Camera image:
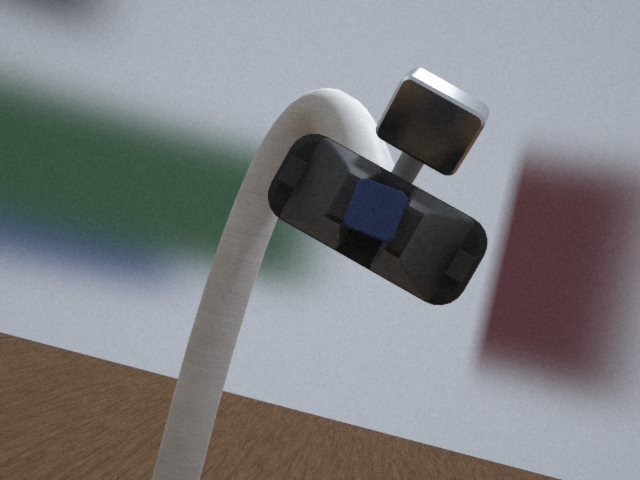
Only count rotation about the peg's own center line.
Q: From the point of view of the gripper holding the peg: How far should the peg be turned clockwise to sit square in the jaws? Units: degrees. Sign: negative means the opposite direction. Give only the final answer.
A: -9
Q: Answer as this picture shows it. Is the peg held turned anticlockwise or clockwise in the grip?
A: Anticlockwise
